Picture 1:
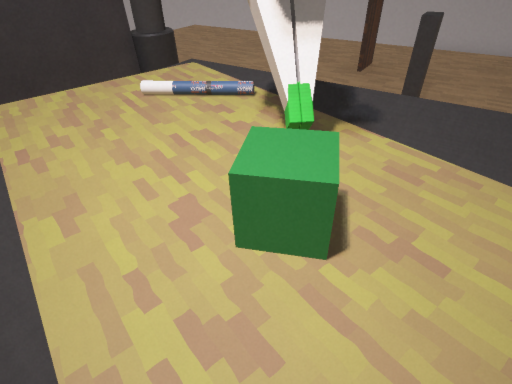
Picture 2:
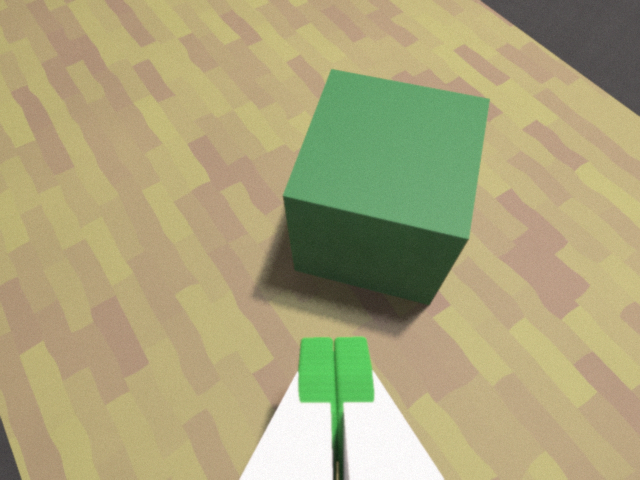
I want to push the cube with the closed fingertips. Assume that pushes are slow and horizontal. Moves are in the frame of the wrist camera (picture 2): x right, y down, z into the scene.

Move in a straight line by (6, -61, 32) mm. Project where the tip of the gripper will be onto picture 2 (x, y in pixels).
(350, 166)

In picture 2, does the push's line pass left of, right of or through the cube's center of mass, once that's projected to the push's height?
Left of it

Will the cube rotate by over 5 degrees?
Yes.
